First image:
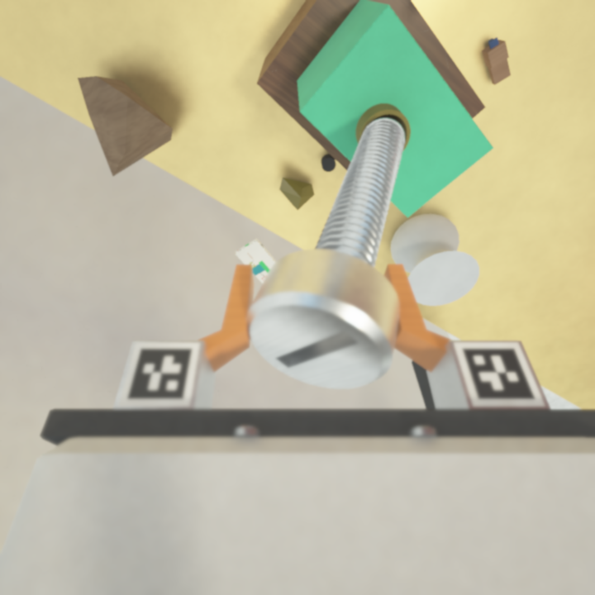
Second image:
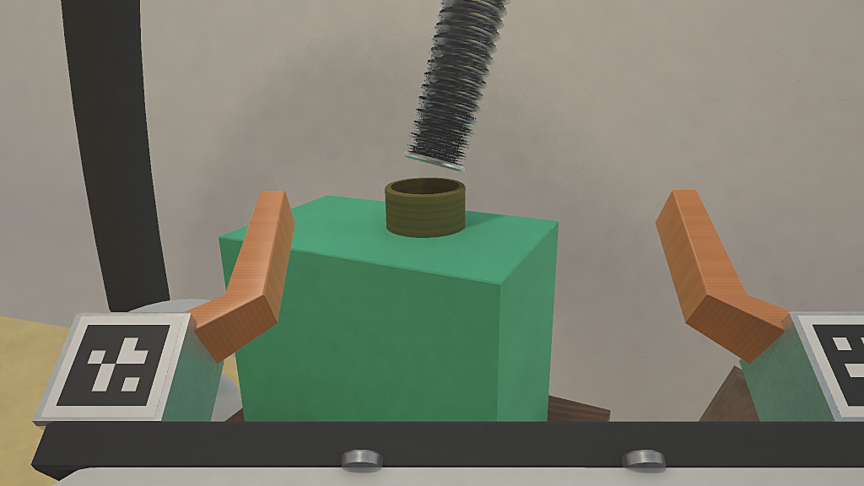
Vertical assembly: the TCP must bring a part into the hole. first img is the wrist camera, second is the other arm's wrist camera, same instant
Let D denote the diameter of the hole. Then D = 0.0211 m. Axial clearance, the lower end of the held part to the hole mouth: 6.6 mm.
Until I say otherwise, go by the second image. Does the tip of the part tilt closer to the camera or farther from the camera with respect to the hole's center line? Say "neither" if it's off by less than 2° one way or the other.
Closer
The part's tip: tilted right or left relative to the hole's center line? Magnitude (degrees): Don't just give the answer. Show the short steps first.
Tip at [433, 164]
30 mm back along its center line: [458, 65]
If it were straight, that would be at [431, 60]
The difference has a component of 28.0 px right
At about 3.46 px/mm, that's 28.0 / 3.46 = 8.1 mm
Its back end leans asin(8.1 / 30) = 16° that way, so its tip points left
So: Left, 16°
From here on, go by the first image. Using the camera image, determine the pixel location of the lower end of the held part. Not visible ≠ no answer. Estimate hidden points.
[383, 138]
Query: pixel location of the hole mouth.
[384, 137]
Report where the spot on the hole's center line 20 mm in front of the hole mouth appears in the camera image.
[394, 152]
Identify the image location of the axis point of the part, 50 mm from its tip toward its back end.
[364, 195]
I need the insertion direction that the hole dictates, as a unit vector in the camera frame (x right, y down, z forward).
[0.00, -0.66, 0.75]
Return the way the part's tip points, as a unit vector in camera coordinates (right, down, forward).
[0.31, -0.71, 0.63]
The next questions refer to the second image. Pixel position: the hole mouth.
[425, 185]
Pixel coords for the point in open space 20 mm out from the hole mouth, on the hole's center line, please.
[423, 119]
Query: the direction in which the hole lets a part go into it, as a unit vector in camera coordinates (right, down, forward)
[0.02, 0.95, 0.32]
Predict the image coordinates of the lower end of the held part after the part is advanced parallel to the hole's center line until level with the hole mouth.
[433, 186]
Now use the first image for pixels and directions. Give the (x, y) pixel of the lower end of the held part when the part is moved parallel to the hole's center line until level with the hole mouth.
[380, 134]
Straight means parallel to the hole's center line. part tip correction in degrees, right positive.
-18
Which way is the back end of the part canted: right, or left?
It's canted left.
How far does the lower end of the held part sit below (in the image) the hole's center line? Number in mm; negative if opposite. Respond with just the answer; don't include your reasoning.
-1.5
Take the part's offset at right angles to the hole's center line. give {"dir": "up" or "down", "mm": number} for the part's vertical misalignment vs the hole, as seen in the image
{"dir": "up", "mm": 1.5}
